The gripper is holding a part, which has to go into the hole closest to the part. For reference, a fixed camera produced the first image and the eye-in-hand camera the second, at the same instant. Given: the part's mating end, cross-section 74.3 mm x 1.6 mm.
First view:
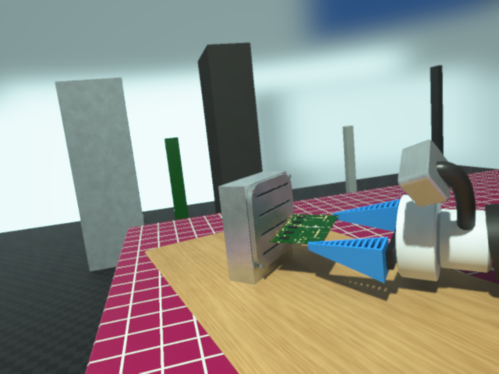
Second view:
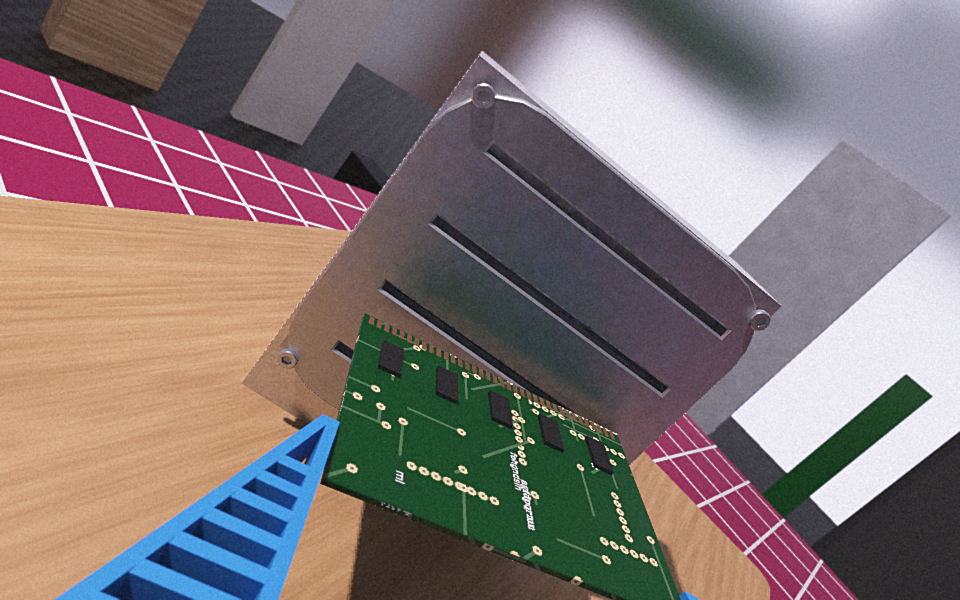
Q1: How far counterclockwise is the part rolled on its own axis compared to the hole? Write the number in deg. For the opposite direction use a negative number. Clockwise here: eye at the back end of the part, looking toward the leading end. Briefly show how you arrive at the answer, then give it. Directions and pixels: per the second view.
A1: Across its leading end, its midline runs from [369, 318] to [610, 433]
Matched to the hole, that would run from [379, 303] to [599, 444]
So it's rolled about 7° counterclockwise
=> 7
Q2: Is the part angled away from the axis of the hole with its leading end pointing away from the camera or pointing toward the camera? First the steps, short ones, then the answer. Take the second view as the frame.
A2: If it were straight, the part would be seen about 30° from end-on
It's seen about 33° from end-on
Its back end leans 33 - 30 = 3° away from the camera, so its leading end points toward the camera
=> toward
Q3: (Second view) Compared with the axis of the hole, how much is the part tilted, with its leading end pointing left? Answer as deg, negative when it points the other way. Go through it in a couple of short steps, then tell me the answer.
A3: Leading end at [496, 378]
50 mm back along its center line: [516, 527]
If it were straight, that would be at [497, 516]
The difference has a component of 18.7 px right
At about 5.49 px/mm, that's 18.7 / 5.49 = 3.4 mm
Its back end leans asin(3.4 / 50) = 4° that way, so its leading end points left
=> 4
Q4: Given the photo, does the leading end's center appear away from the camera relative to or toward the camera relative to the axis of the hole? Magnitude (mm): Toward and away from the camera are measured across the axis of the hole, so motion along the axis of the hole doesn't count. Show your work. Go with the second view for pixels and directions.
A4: The second view: leading end at [496, 378], hole at [502, 369]
The first view: leading end at [280, 227], hole at [277, 225]
Let g be the gap along the axis, d the offset away from the second view's camera, and s the offset to the right in the second view
s ≈ -1.5 mm
In the second view it looks 2.4 mm out along the axis: 0.48 g + 0.88 d + 0.01 s = 2.4
In the first view it looks 3.8 mm out along the axis: 0.89 g + 0.39 d + 0.25 s = 3.8
Solving: g = 4.6 mm, d = 0.2 mm
=> away, 0.2 mm
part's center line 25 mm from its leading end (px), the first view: [301, 227]
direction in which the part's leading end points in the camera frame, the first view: [-0.89, 0.02, 0.45]
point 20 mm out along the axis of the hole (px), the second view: [503, 411]
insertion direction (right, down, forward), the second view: [0.02, -0.39, 0.92]
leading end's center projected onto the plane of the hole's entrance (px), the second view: [496, 370]
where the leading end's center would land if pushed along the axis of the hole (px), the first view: [277, 226]
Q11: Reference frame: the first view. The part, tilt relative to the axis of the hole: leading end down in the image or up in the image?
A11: down
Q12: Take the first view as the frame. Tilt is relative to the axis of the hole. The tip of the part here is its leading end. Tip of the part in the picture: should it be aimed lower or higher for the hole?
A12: higher
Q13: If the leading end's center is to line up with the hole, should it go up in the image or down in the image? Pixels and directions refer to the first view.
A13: up
